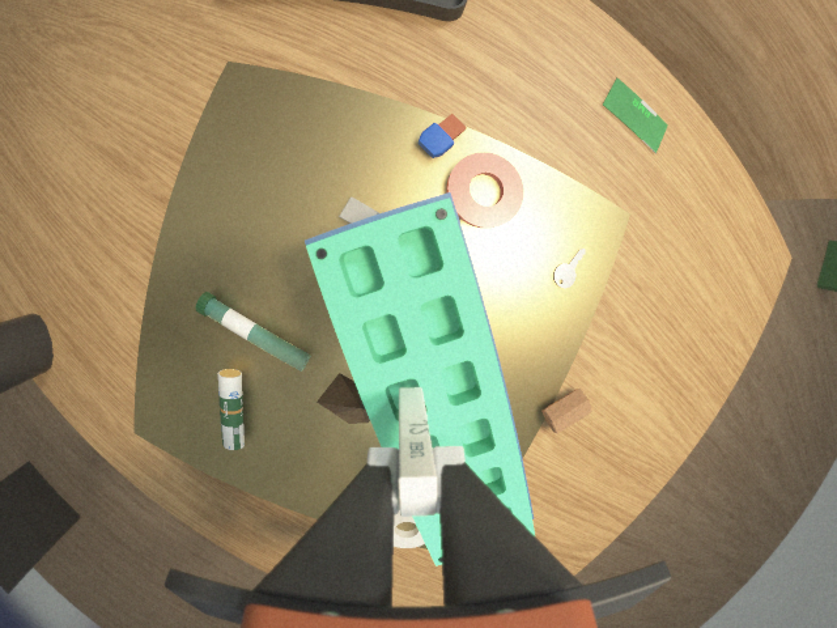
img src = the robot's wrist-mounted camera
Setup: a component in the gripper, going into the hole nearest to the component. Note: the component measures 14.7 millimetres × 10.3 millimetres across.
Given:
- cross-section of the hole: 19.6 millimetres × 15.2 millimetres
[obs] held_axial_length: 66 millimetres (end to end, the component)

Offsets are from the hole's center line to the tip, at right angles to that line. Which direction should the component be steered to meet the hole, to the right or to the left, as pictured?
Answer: It should be steered to the left.
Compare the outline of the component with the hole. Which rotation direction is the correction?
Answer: Counterclockwise
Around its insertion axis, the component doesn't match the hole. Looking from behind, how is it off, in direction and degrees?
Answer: Clockwise by 17°
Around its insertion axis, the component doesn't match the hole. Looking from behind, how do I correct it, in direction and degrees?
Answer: Counter-clockwise by 17°
